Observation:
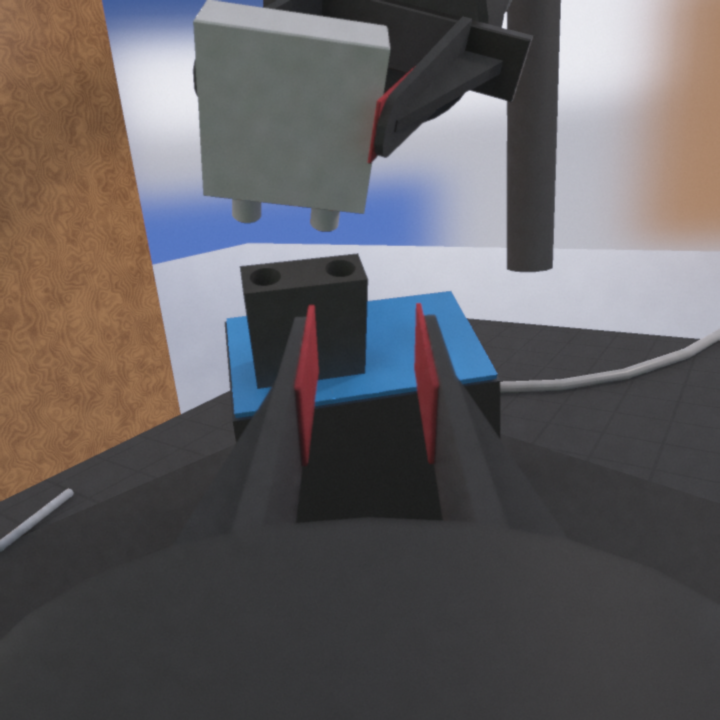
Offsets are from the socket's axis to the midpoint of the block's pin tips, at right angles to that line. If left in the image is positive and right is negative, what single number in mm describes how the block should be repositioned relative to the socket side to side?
-4 mm

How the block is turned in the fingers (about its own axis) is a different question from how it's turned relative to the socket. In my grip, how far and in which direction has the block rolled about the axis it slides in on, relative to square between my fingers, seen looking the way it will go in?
22° counterclockwise

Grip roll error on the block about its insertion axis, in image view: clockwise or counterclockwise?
counterclockwise

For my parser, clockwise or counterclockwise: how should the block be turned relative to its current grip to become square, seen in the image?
clockwise

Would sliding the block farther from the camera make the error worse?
Yes

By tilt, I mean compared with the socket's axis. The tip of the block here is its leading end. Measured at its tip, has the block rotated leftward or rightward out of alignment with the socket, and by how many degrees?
Leftward, 7°

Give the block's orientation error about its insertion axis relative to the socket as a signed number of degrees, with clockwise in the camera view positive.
12°

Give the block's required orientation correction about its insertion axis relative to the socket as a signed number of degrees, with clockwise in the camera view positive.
-12°

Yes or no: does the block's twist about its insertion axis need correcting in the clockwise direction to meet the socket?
No

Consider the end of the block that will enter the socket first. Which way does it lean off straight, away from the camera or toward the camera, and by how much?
Away from the camera, 2°

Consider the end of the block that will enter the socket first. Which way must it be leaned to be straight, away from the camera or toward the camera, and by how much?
Toward the camera, 2°

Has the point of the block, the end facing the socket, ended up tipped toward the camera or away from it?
Away from it
